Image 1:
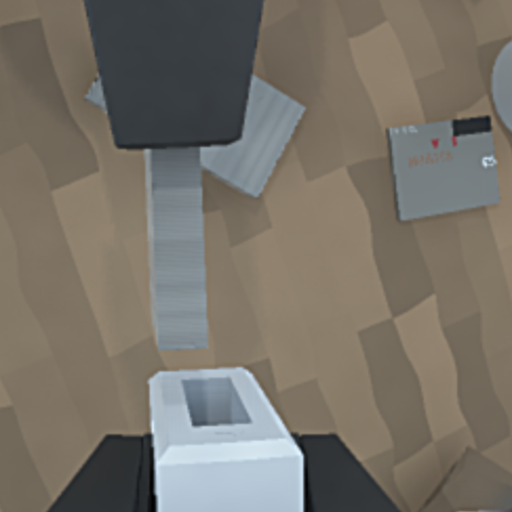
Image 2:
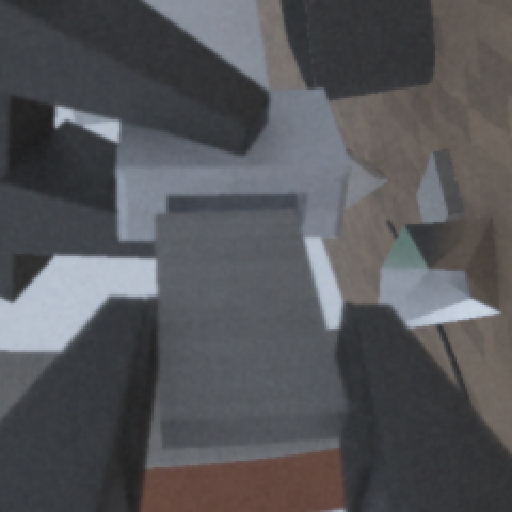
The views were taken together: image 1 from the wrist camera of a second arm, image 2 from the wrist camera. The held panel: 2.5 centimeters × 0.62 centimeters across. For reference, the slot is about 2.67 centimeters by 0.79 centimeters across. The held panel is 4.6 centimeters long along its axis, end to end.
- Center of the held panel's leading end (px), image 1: (176,333)
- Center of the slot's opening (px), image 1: (213,399)
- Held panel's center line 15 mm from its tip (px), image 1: (172,227)
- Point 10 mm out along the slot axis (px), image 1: (210,332)
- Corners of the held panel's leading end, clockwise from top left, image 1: (151,321), (191,319), (208,348), (158,351)
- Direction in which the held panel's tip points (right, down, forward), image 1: [0.04, 1.00, -0.07]
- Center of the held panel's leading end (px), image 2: (225,225)
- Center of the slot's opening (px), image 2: (236,211)
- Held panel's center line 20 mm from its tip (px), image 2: (236,302)
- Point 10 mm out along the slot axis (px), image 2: (241,244)
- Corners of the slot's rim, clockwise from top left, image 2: (166,194), (307,193), (304,225), (166,227)
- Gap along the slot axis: 11 mm
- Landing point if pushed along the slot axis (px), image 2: (221,190)
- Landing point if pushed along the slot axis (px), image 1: (179,406)
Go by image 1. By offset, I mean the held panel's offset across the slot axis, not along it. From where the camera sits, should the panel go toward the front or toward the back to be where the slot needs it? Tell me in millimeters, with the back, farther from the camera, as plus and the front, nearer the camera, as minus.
+3 mm
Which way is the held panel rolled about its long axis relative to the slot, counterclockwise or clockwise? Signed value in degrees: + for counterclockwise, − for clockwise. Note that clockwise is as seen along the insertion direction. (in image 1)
1
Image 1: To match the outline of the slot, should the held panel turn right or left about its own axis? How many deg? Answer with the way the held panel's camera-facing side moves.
1° left
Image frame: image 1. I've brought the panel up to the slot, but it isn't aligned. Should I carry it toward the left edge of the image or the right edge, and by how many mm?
The right edge, 5 mm
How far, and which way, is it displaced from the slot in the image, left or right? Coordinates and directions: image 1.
5 mm left
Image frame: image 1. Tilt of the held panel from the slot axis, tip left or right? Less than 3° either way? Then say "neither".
neither
